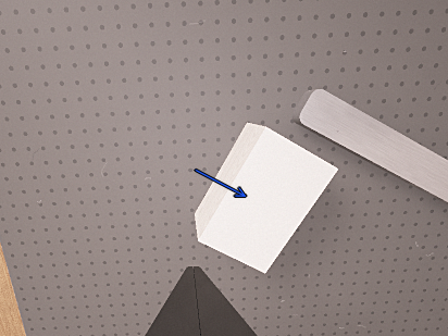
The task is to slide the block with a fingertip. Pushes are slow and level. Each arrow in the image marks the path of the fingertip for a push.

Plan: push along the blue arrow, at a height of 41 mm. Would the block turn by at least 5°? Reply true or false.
false

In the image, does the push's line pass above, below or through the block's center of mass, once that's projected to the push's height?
Through it

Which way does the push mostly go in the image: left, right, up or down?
right

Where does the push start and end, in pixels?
From [195, 170] to [244, 196]
